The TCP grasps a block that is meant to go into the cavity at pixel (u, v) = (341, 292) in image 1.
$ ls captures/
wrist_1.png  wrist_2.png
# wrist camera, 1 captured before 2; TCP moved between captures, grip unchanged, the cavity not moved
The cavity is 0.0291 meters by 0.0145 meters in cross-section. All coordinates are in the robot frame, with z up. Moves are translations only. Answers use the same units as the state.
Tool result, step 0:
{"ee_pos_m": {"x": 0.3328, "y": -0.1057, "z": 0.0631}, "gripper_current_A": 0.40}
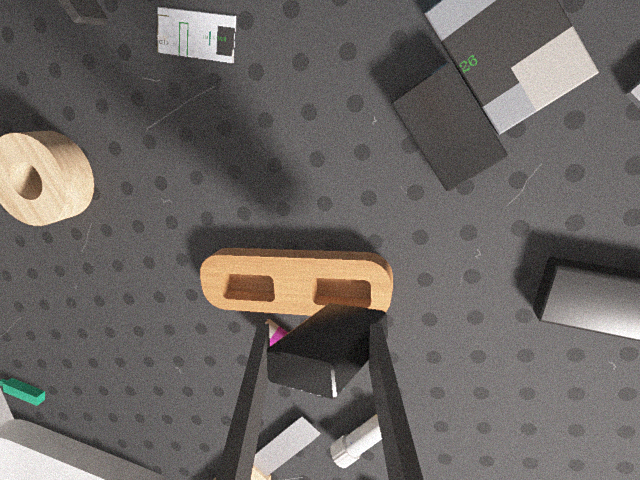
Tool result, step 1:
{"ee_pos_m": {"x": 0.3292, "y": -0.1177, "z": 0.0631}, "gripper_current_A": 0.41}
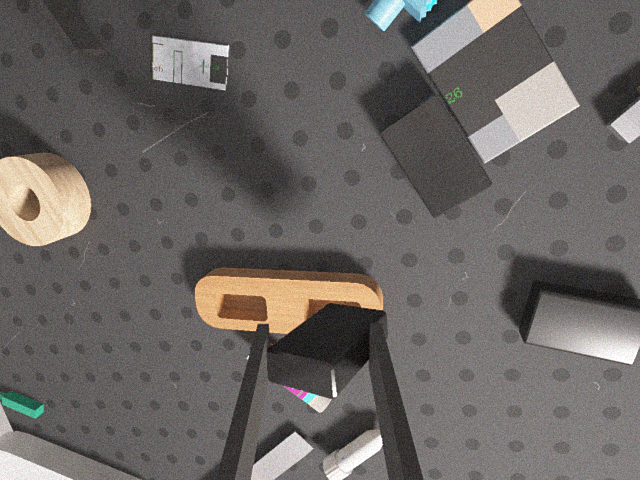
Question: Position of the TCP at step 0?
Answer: {"x": 0.3328, "y": -0.1057, "z": 0.0631}
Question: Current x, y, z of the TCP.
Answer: {"x": 0.3292, "y": -0.1177, "z": 0.0631}
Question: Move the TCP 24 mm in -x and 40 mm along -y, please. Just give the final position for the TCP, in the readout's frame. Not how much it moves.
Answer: {"x": 0.3052, "y": -0.1577, "z": 0.0631}
